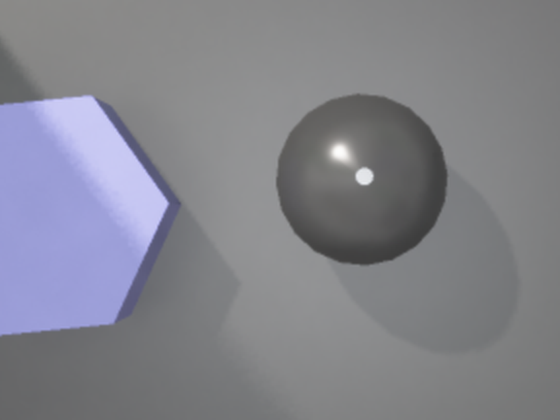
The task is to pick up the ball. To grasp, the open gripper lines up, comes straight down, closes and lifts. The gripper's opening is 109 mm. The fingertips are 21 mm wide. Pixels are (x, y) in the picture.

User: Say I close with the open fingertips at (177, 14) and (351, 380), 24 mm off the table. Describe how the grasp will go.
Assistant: A finger catches its edge, and pushes it aside.
